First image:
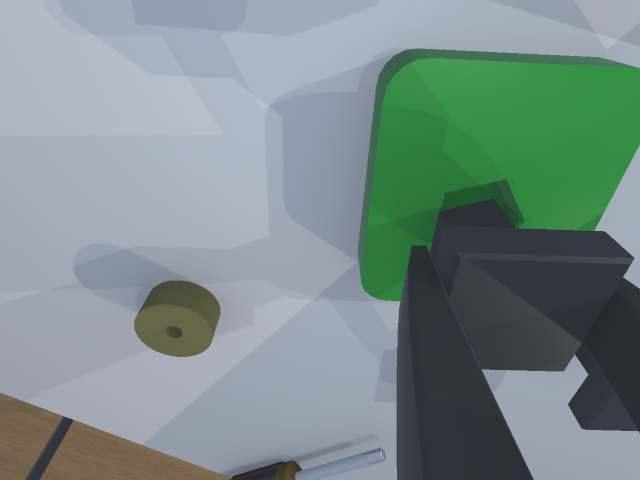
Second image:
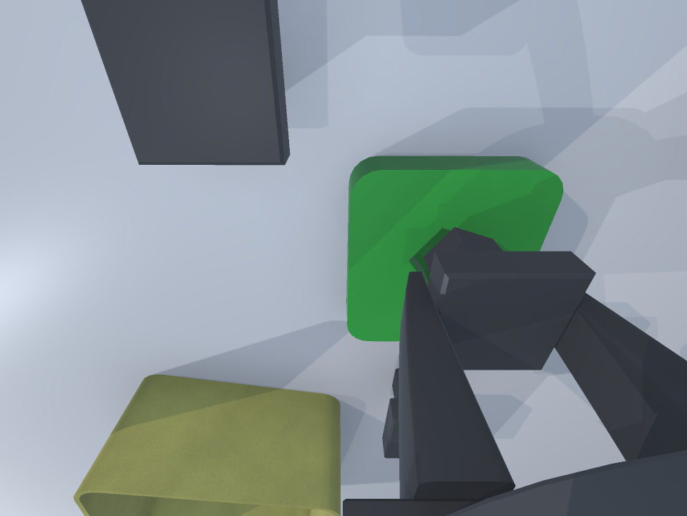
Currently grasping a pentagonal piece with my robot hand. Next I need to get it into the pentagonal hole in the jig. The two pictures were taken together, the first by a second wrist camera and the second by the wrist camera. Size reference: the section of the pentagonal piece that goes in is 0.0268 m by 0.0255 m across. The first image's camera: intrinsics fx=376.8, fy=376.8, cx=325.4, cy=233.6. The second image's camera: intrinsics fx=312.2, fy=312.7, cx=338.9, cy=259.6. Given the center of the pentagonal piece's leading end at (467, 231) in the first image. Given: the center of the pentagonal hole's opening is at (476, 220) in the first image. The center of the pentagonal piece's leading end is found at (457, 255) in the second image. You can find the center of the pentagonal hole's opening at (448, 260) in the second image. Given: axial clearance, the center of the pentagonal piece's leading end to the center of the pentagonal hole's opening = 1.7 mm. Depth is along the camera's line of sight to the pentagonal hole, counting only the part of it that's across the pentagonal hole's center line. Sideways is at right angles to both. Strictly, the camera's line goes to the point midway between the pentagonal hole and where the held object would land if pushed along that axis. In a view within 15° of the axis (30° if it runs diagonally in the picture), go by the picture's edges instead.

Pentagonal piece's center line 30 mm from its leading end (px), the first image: (502, 294)
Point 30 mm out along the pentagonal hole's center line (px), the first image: (514, 279)
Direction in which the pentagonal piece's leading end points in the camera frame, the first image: [0.00, -0.56, 0.83]
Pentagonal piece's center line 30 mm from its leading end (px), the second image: (487, 306)
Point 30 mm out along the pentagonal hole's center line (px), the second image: (474, 311)
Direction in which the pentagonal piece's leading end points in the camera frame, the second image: [0.00, -0.56, 0.83]
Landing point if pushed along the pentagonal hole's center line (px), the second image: (456, 253)
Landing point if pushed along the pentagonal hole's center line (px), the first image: (466, 229)
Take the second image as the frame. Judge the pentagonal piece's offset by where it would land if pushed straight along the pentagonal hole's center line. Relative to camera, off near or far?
Near
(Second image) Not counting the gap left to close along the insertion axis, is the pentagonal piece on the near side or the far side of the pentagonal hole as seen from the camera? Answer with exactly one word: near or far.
near
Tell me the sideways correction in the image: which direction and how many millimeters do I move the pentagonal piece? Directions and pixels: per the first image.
Right, 4.3 mm
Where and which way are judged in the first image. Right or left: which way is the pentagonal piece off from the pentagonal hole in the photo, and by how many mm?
Left, 4.3 mm
